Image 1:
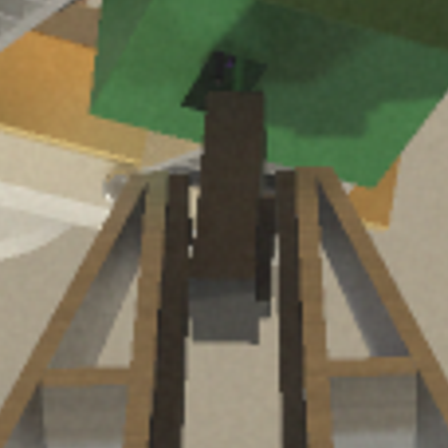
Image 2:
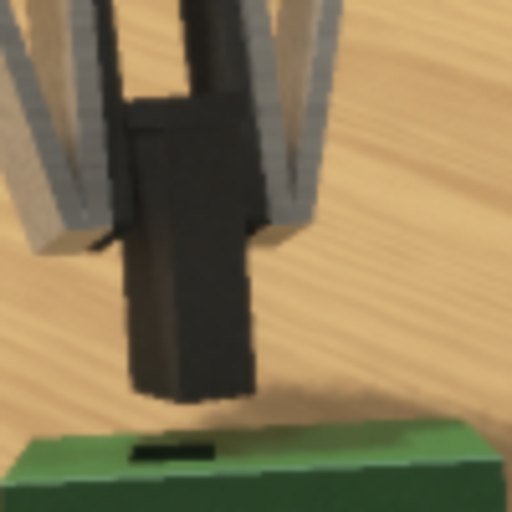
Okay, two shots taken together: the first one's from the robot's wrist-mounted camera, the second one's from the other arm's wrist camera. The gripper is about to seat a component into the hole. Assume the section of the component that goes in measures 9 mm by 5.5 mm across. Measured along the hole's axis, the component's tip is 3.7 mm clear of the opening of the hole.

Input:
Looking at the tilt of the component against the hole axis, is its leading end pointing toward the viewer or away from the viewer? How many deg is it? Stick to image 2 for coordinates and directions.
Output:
2° away
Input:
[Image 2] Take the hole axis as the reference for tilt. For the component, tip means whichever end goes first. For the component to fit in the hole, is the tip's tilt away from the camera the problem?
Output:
Yes
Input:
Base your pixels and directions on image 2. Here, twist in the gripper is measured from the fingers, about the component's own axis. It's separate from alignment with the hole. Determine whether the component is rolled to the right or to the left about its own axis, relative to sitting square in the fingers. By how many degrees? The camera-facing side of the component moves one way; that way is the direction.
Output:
0°
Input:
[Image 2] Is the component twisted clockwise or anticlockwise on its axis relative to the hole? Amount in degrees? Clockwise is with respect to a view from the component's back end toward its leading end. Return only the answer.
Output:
24° anticlockwise
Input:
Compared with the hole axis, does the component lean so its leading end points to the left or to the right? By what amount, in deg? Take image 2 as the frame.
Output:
2° right
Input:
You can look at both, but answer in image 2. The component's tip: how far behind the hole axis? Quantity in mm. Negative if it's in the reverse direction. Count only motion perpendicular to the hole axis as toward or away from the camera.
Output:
0
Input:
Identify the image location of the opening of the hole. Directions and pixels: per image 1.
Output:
[223, 85]
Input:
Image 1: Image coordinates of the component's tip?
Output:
[237, 118]
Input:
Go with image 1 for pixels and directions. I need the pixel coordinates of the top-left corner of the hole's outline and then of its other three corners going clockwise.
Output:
[213, 49], [268, 64], [233, 120], [179, 105]
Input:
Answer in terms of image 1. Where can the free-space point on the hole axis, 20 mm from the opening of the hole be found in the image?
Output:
[217, 266]
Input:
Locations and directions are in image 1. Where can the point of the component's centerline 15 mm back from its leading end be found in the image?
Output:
[227, 257]
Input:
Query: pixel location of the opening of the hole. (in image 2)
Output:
[173, 452]
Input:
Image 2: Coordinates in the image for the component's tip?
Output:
[192, 394]
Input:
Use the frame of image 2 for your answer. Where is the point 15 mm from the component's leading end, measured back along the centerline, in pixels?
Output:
[178, 172]
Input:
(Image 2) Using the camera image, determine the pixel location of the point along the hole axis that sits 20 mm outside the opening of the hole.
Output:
[162, 154]
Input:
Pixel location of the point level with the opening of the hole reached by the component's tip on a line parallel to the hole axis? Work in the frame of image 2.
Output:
[194, 451]
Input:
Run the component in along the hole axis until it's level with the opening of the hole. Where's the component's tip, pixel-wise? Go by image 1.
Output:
[238, 87]
